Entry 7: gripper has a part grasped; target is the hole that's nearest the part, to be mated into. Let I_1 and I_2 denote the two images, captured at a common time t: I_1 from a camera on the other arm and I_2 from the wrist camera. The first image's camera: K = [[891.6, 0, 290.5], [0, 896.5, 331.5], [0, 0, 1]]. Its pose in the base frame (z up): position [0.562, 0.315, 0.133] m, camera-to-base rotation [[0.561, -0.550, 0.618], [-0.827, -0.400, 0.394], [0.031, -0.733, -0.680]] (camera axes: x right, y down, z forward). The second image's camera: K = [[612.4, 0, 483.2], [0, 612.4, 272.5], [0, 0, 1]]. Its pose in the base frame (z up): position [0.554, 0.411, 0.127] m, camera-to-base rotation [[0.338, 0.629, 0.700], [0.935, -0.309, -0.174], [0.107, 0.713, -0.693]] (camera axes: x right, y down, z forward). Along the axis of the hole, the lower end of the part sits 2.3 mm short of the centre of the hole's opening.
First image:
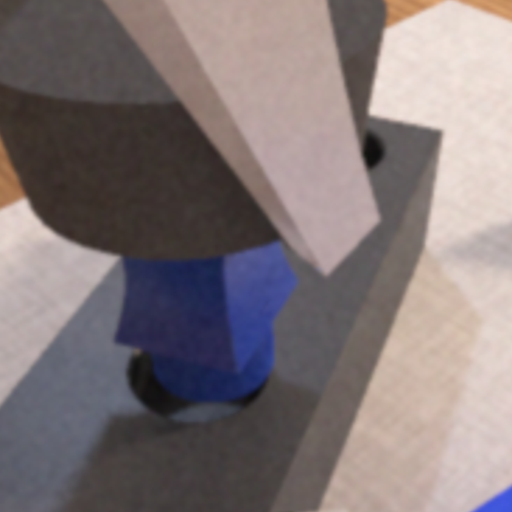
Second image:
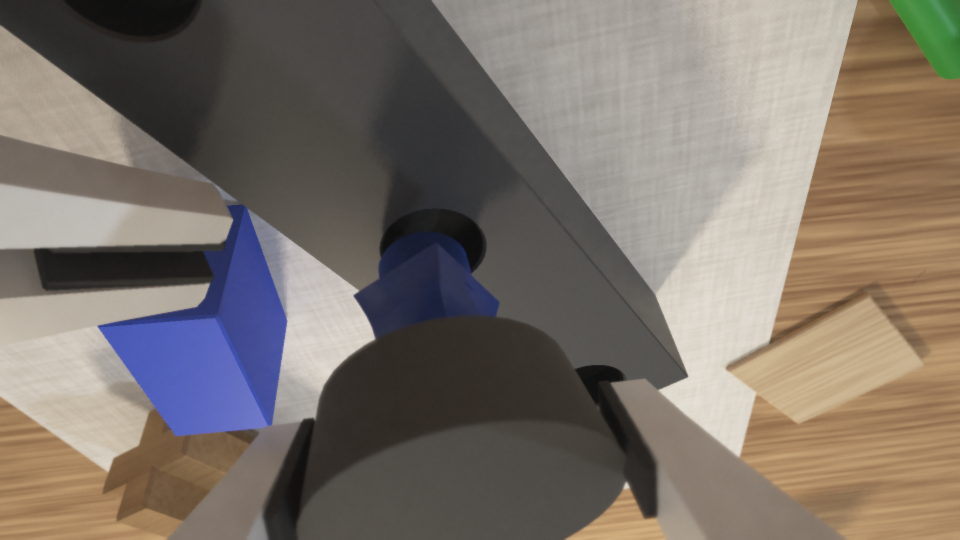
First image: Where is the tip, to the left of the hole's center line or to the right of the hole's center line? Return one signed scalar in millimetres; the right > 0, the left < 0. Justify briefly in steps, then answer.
Tip at [214, 363], hole at [198, 368]
Gap along the axis ≈ 2.3 mm
Pushed straight in, it lands at [215, 373]
Its miss has a component of 16.6 px to the right
Scale that way ≈ 6.35 px/mm
Offset = 16.6 / 6.35 = 2.6 mm
Answer: 2.6
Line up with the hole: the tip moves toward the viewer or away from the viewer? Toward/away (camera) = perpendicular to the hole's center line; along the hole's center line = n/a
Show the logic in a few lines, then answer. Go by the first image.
The first image: tip at [214, 363], hole at [198, 368]
The second image: tip at [422, 263], hole at [433, 249]
Let g be the gap along the axis, d the offset away from the first image's camera, and s the offset to the right in the first image
s ≈ 2.6 mm
In the first image it looks 0.7 mm out along the axis: 0.71 g + 0.71 d - 0.01 s = 0.7
In the second image it looks -2.5 mm across the axis (right is positive): 0.87 d - 0.5 s = -2.5
Solving: g = 2.4 mm, d = -1.4 mm
Answer: Away
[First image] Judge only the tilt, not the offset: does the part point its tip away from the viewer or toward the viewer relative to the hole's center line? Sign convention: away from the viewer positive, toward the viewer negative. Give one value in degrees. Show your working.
If it were straight, the part would be seen about 45° from end-on
It's seen about 49° from end-on
Its back end leans 49 - 45 = 4° away from the viewer, so its tip points toward the viewer
Answer: -4
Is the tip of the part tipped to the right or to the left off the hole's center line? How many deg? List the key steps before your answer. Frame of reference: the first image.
Tip at [214, 363]
30 mm back along its center line: [196, 194]
If it were straight, that would be at [208, 202]
The difference has a component of 12.1 px to the left
At about 7.5 px/mm, that's 12.1 / 7.5 = 1.6 mm
Its back end leans asin(1.6 / 30) = 3° that way, so its tip points to the right
Answer: Right, 3°
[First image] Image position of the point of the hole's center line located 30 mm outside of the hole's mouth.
[189, 211]
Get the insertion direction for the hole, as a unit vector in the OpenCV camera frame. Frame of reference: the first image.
[-0.03, 0.73, 0.68]
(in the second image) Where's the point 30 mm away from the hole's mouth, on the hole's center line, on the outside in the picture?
[442, 365]
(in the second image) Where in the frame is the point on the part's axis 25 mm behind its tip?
[440, 357]
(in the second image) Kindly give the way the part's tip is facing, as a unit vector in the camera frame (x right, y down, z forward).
[-0.20, -0.70, 0.69]
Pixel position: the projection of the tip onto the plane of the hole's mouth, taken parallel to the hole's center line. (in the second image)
[422, 256]
